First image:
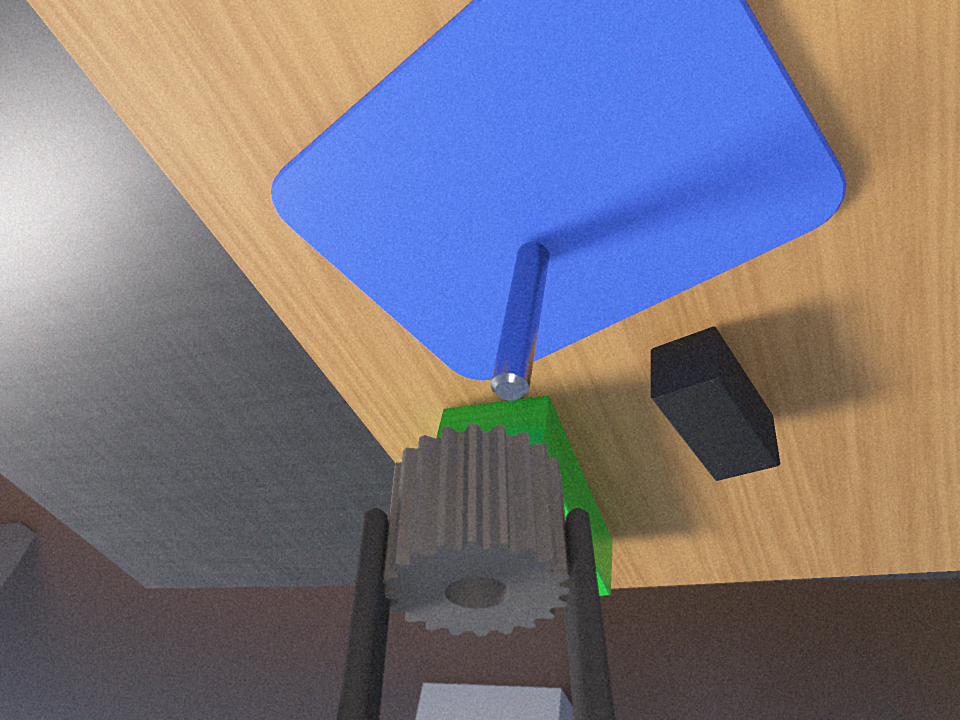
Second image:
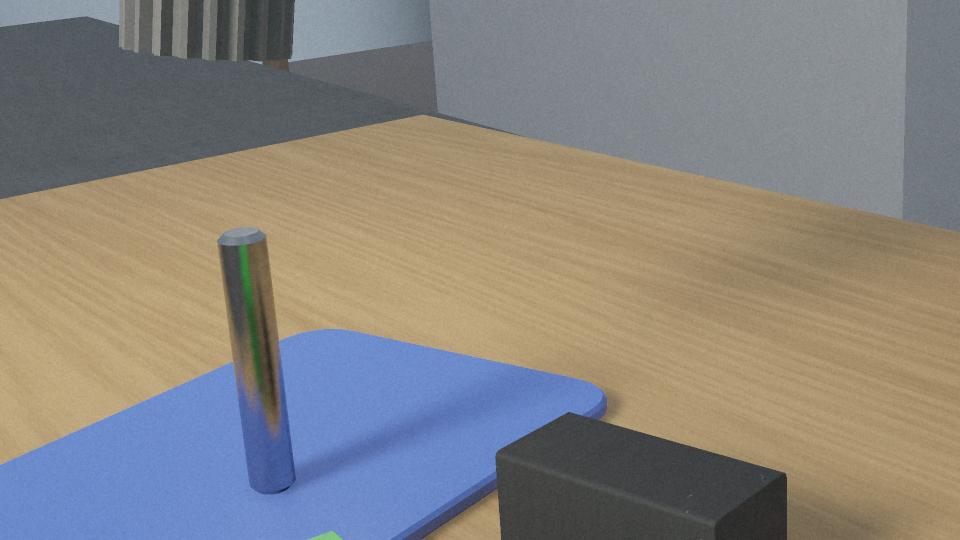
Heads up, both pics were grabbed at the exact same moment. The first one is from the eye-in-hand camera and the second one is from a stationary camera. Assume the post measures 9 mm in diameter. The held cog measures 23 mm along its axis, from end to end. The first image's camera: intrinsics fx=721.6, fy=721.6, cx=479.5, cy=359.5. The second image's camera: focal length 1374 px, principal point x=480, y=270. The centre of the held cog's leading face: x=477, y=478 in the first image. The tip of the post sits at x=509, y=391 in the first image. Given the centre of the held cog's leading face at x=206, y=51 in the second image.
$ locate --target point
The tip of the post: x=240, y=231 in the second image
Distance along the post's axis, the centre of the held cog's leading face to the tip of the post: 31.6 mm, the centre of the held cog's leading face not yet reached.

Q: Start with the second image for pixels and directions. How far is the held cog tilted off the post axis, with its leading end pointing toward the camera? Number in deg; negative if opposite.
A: 2
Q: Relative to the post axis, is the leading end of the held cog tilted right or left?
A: left
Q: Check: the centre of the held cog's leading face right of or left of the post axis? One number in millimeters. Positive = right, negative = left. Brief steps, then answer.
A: Leading end at x=206, y=51, post at x=240, y=231
Gap along the axis ≈ 31.6 mm
Pushed straight on, it lands at x=228, y=218
Its miss has a component of 10.8 px left
Scale that way ≈ 5.47 px/mm
Offset = 10.8 / 5.47 = 2.0 mm
=> -2.0
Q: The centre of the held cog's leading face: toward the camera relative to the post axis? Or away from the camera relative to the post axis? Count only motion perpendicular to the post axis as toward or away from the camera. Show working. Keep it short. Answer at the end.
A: The second image: leading end at x=206, y=51, post at x=240, y=231
The first image: leading end at x=477, y=478, post at x=509, y=391
Let g be the gap along the axis, d the offset away from the second image's camera, and s the offset to the right in the second image
s ≈ -2.0 mm
In the second image it looks 33.3 mm out along the axis: 0.97 g + 0.26 d = 33.3
In the first image it looks 16.9 mm out along the axis: 0.75 g - 0.66 d - 0.06 s = 16.9
Solving: g = 31.5 mm, d = 10.4 mm
=> away
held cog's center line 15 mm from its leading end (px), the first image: x=477, y=549
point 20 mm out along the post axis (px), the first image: x=496, y=462
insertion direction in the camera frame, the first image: [0.16, -0.71, 0.68]
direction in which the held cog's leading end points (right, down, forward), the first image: [0.00, -0.69, 0.72]
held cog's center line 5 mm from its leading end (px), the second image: x=207, y=23
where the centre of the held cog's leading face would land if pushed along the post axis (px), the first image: x=501, y=357
